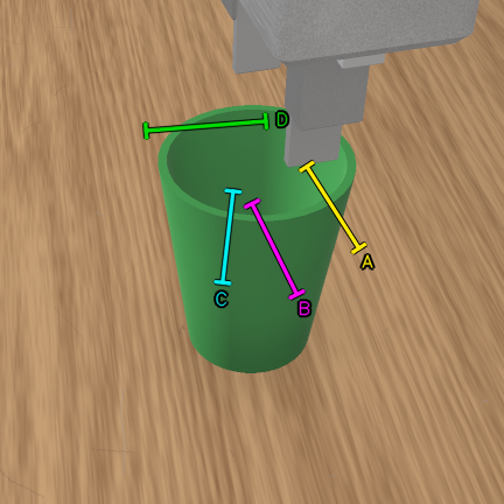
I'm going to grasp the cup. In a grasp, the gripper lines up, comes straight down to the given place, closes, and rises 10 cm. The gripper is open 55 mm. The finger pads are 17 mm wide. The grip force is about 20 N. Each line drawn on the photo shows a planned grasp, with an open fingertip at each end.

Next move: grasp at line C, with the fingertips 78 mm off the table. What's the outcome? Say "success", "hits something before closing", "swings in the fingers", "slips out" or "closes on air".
success
